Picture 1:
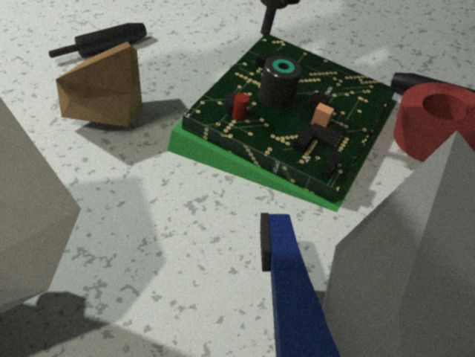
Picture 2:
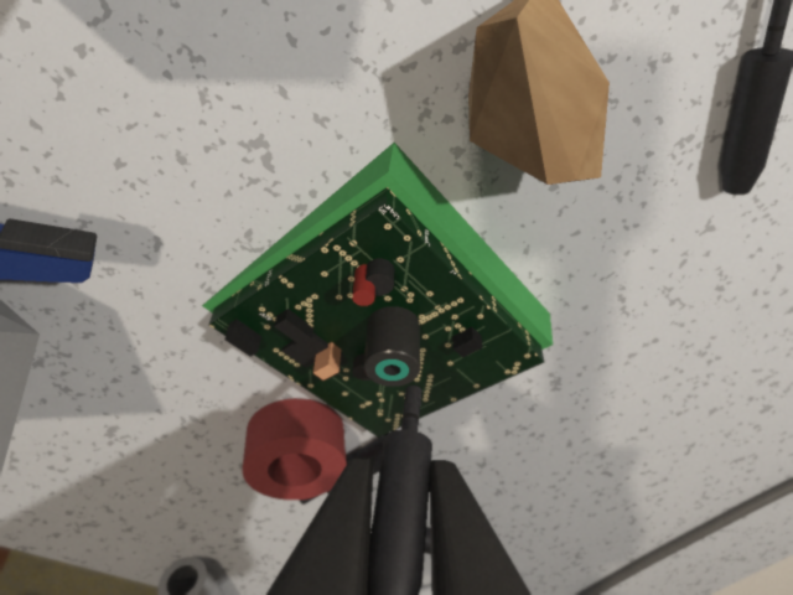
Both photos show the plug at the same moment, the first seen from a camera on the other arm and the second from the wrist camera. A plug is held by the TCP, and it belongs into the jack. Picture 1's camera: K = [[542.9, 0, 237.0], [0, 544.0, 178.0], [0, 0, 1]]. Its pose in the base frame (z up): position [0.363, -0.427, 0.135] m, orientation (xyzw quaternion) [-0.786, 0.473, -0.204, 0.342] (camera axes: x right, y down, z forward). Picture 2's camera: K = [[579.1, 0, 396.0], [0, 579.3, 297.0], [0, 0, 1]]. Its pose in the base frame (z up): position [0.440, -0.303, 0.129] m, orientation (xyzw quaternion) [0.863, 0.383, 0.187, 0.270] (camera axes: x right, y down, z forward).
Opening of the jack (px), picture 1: (283, 66)
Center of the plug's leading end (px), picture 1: (264, 33)
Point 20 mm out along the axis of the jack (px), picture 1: (295, 18)
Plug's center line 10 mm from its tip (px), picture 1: (271, 10)
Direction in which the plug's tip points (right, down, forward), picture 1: [-0.17, 0.59, 0.79]
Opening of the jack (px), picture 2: (392, 370)
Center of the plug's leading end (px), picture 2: (413, 388)
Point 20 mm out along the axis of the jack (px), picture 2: (390, 441)
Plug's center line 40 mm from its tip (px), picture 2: (393, 575)
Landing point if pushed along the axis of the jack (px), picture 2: (413, 349)
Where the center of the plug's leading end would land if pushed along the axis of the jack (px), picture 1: (259, 60)
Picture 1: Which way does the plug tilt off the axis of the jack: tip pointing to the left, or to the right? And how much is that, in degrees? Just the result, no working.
Left, 2.2°
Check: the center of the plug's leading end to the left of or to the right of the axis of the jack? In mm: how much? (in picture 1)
Left, 9.2 mm
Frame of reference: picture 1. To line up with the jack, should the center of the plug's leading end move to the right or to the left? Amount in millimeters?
Right, 9.2 mm
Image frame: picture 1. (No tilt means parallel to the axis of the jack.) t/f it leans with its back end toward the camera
true
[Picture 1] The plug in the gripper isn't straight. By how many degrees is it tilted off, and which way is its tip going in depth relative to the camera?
4.8°, tip away from the camera
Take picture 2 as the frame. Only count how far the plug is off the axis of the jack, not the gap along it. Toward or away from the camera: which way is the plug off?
Toward the camera
